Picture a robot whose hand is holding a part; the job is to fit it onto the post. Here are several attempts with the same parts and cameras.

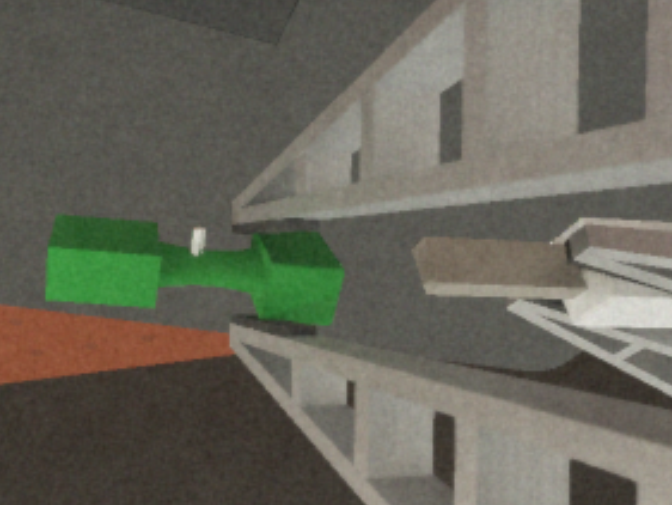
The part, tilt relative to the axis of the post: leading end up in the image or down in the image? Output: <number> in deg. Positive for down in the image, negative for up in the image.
+2
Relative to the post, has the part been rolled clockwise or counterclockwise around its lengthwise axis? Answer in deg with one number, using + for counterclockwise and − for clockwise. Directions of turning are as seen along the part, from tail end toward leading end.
+33
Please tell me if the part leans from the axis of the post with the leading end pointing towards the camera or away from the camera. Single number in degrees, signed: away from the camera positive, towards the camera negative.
-7

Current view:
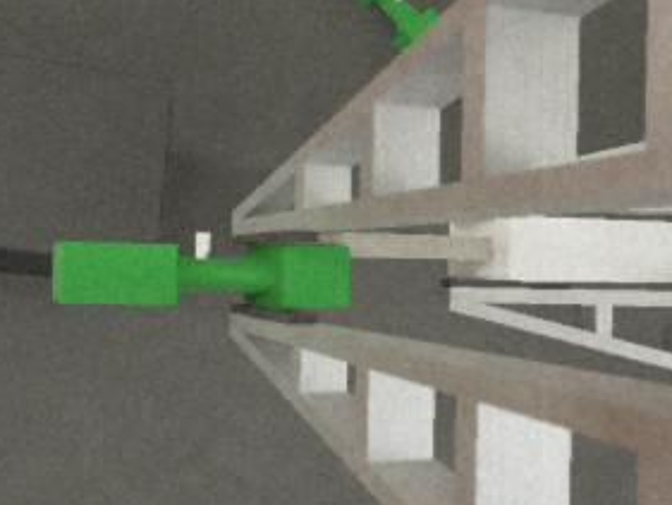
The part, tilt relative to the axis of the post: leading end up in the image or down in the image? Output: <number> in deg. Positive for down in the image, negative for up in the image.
0
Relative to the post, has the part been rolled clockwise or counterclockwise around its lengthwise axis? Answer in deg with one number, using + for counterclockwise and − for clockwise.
0
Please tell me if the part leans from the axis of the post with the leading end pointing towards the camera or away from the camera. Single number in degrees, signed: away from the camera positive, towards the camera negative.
0

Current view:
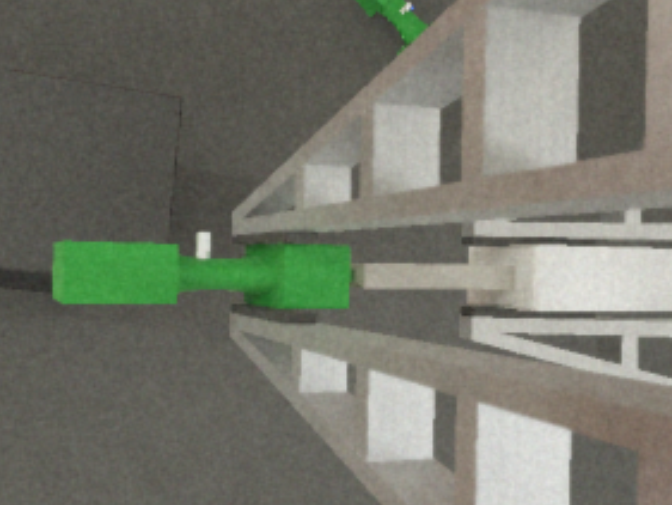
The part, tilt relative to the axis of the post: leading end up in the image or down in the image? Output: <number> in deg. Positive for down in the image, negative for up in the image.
0
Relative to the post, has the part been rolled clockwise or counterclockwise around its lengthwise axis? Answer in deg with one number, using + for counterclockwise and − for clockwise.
0
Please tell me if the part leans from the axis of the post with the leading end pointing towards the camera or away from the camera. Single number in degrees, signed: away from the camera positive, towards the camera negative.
0

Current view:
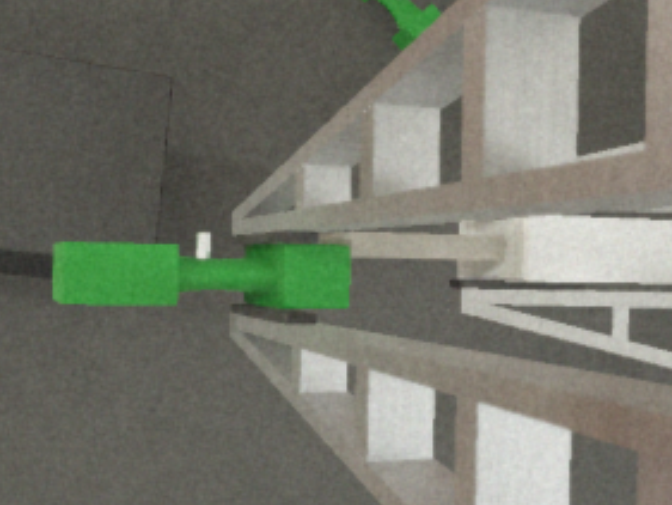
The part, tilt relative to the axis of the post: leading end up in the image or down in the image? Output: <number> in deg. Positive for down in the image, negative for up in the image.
0
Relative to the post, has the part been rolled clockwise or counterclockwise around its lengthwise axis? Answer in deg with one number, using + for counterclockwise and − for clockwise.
0
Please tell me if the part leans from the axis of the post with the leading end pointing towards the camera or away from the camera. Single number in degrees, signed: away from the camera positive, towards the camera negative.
0

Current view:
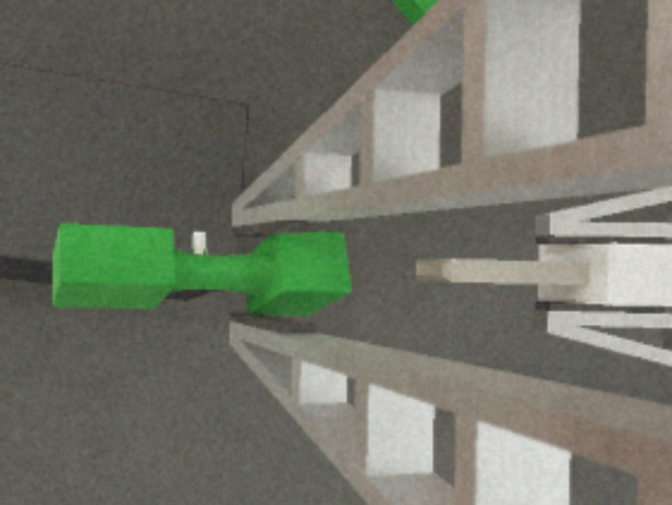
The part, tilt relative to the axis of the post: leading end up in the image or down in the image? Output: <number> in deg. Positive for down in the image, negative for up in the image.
+1
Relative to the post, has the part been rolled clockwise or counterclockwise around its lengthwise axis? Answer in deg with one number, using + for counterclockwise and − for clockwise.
+19
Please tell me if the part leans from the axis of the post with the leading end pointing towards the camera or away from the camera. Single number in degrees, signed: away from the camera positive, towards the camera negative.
-1

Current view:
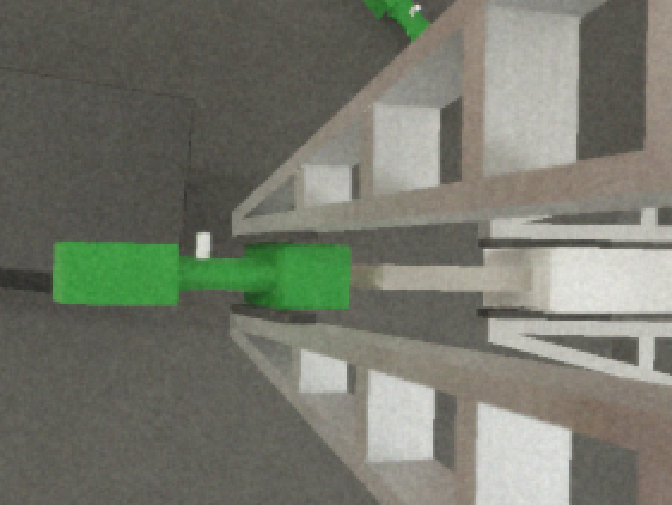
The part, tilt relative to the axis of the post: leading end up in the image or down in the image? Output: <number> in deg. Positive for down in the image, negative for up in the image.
0
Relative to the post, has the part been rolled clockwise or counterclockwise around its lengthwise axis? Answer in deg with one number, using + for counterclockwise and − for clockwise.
0
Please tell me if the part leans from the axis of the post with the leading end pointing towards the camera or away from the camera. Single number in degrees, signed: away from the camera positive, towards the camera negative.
0

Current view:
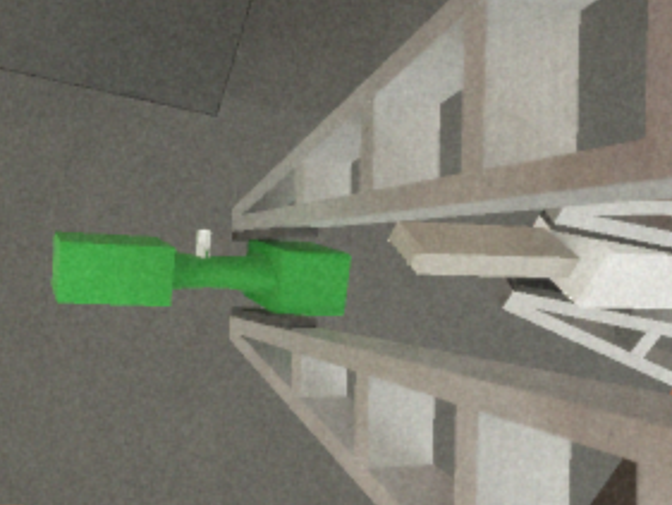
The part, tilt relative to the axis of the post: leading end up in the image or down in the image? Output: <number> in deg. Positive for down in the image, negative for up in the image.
+1
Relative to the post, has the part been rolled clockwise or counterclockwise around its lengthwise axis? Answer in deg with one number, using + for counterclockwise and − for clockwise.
+27
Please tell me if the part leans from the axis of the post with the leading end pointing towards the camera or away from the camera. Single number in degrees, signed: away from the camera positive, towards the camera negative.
-2

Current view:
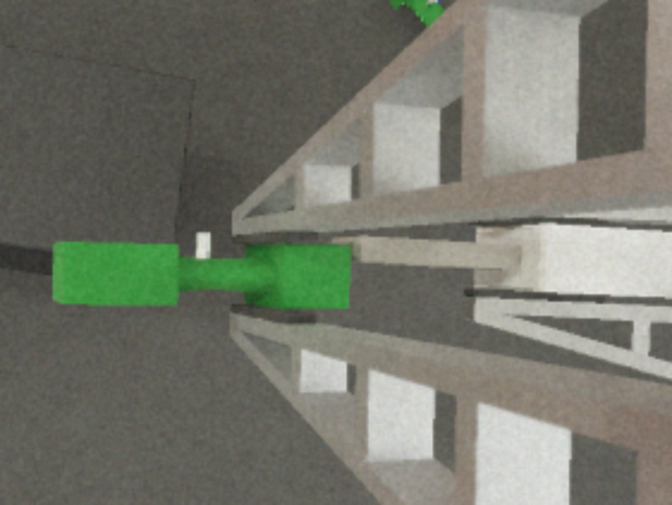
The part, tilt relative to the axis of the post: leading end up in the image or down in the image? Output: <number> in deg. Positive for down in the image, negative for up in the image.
-2
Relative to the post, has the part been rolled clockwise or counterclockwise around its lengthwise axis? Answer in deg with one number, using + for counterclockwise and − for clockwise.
0
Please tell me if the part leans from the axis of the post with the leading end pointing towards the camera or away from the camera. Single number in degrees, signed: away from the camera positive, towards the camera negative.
+3
